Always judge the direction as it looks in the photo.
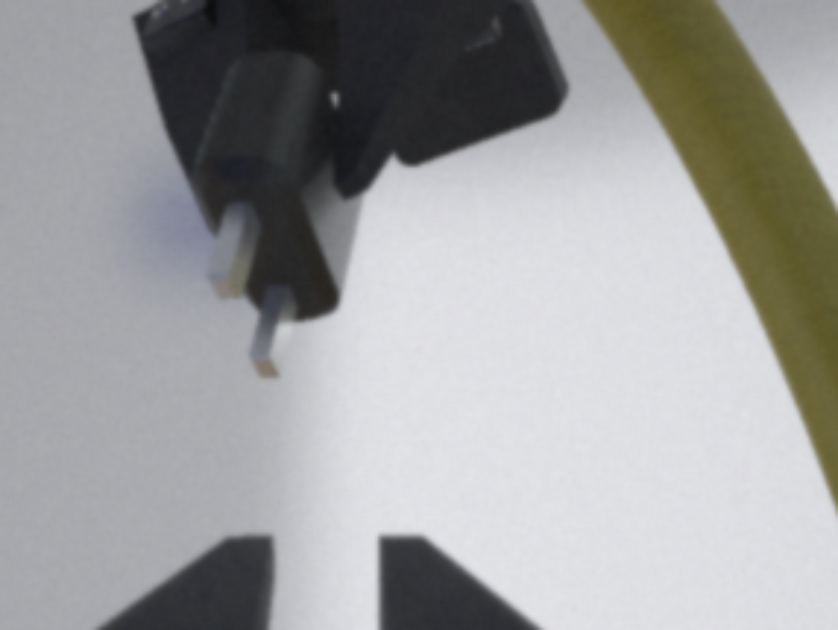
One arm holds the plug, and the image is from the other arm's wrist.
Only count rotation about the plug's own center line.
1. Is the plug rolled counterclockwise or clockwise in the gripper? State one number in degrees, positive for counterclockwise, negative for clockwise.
-15
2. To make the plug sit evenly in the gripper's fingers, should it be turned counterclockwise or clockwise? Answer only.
counterclockwise
